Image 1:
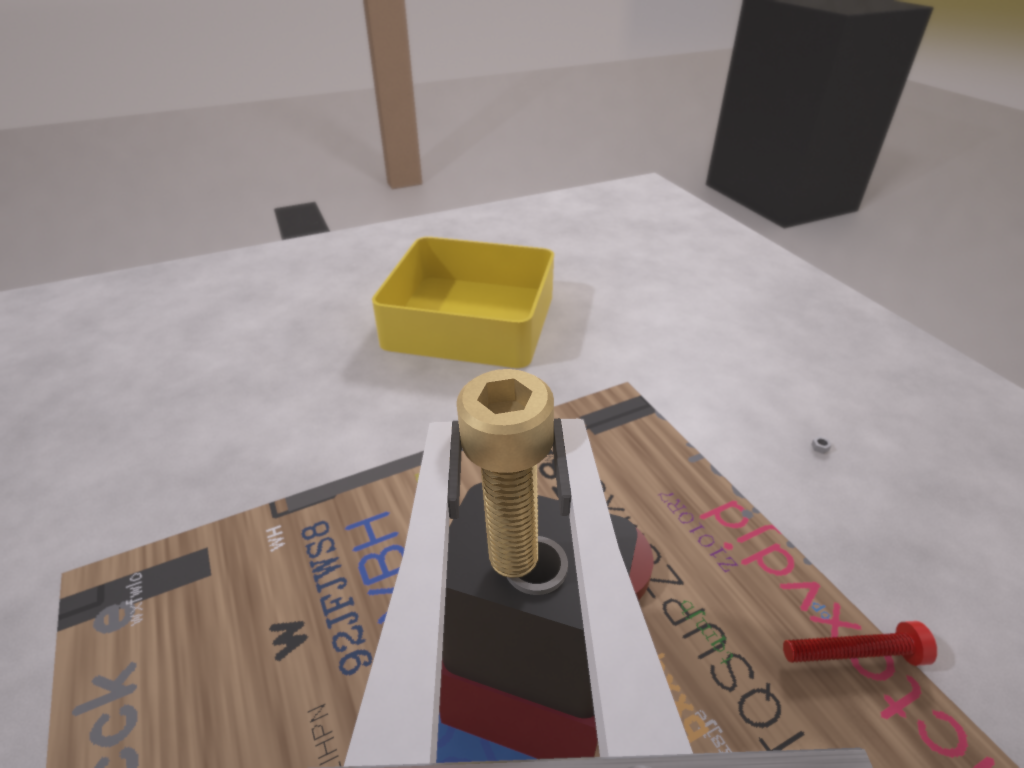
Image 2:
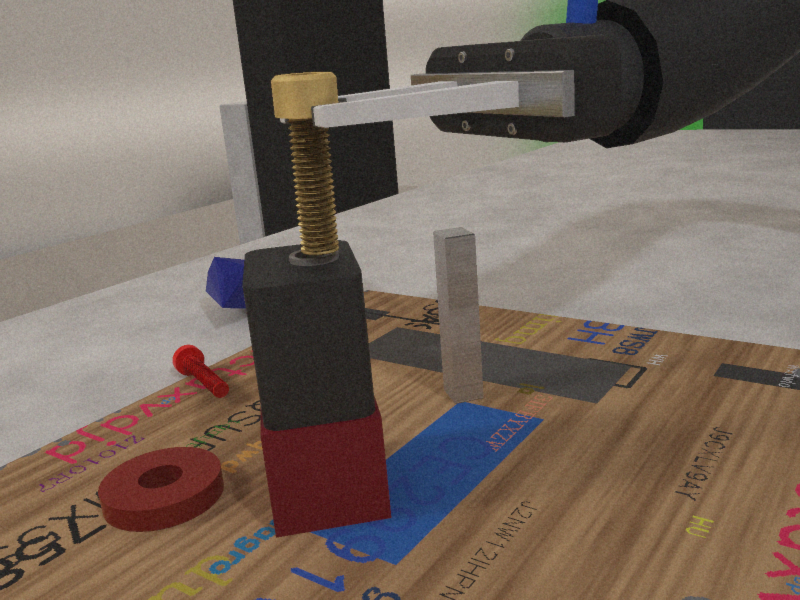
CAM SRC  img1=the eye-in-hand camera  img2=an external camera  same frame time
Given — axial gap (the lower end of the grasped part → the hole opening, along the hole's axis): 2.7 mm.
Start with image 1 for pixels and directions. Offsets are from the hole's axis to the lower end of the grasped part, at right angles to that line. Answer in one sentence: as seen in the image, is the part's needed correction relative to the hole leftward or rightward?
Its needed correction is rightward.
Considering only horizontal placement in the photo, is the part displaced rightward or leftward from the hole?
It's displaced leftward.
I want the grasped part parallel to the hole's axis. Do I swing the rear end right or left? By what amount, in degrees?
Right, 2 degrees
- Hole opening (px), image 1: (536, 562)
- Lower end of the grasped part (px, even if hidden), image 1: (513, 557)
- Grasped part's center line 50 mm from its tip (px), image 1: (507, 450)
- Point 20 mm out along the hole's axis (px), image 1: (537, 523)
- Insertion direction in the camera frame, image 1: [0.00, 0.77, 0.63]
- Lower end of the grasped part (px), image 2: (320, 250)
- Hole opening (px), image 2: (313, 253)
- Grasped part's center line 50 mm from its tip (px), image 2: (308, 126)
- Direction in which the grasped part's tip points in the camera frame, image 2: [0.06, 0.94, 0.33]
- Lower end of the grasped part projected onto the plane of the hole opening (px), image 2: (321, 256)
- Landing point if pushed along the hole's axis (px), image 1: (513, 562)
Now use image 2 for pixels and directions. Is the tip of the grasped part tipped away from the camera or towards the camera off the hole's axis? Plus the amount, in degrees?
Away, 1 degree
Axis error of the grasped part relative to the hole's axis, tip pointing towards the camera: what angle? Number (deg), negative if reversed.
-1
